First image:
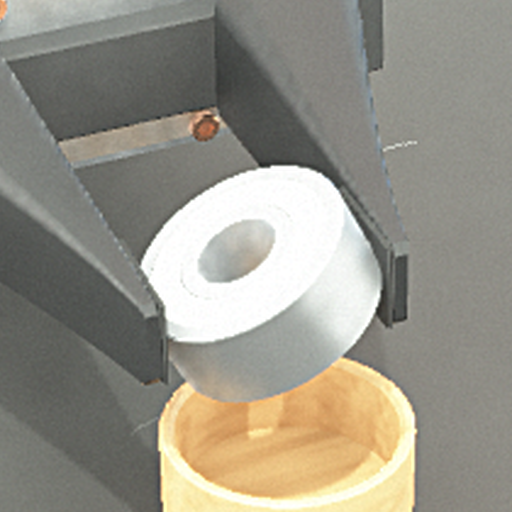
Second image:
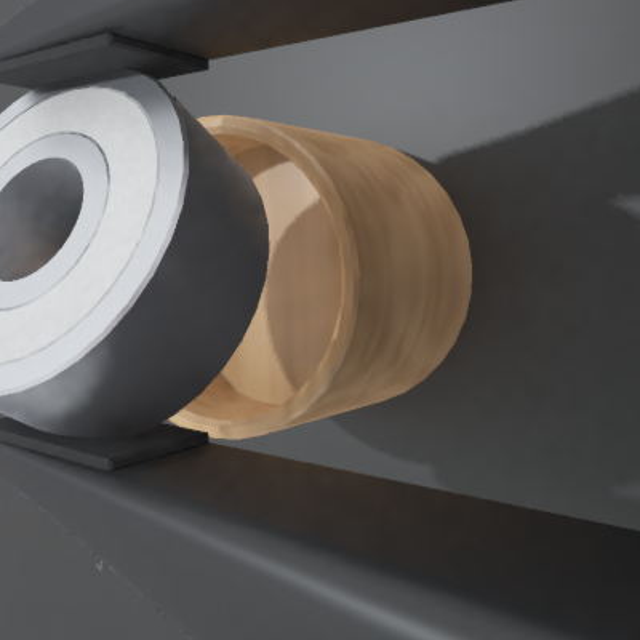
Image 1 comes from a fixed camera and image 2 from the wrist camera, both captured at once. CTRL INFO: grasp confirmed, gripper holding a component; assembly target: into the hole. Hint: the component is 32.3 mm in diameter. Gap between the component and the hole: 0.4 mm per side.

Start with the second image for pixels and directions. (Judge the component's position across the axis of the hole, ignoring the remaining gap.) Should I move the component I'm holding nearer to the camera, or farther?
I should move it farther.
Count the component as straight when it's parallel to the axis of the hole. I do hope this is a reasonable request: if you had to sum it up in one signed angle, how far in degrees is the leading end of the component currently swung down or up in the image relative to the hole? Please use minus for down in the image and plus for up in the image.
-26°
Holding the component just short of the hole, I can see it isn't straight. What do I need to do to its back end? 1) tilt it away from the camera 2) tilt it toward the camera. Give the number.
1
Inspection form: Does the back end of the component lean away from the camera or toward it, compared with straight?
The back end leans 5° toward the camera.
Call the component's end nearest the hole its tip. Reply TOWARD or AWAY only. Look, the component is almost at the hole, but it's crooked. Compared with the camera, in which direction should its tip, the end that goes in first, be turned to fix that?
TOWARD
